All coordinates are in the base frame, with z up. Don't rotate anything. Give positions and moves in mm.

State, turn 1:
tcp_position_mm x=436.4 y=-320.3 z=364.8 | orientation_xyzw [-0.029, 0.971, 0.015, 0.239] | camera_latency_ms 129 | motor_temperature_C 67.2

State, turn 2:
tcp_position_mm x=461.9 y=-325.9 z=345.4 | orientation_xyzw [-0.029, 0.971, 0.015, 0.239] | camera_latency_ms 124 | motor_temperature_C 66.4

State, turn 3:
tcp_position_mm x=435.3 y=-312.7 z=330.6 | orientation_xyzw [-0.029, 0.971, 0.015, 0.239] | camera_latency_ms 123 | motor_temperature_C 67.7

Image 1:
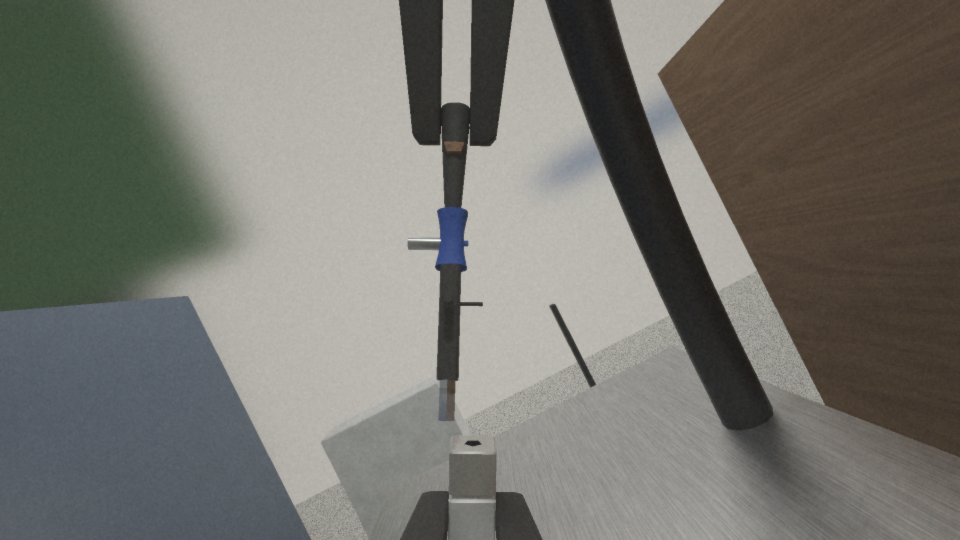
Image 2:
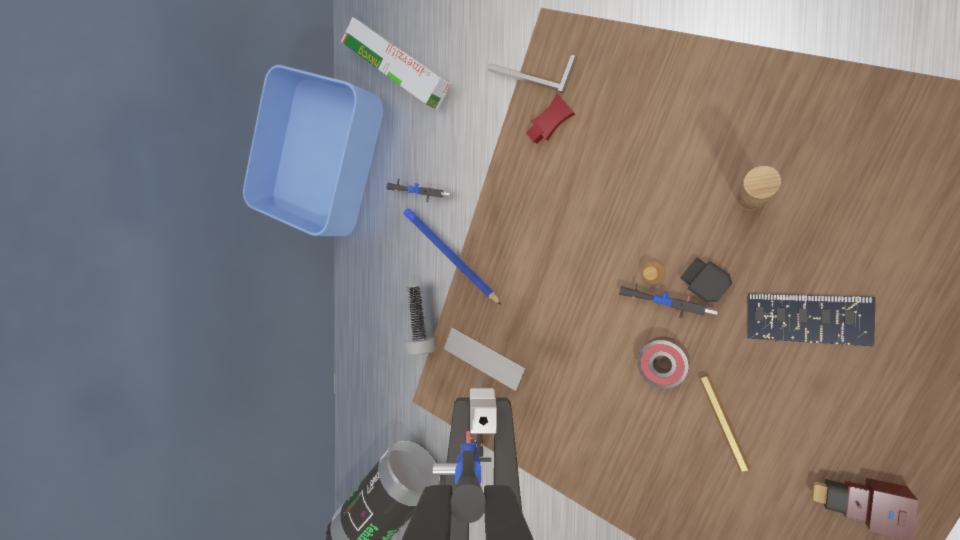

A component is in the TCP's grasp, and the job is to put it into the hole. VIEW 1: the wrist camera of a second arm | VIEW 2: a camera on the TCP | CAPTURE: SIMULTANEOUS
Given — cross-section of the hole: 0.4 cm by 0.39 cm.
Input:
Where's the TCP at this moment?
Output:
x=435.3 y=-312.7 z=330.6

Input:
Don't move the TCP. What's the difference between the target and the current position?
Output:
x=0.0 y=0.0 z=0.0

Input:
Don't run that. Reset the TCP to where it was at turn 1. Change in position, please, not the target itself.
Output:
x=1.1 y=-7.6 z=34.2
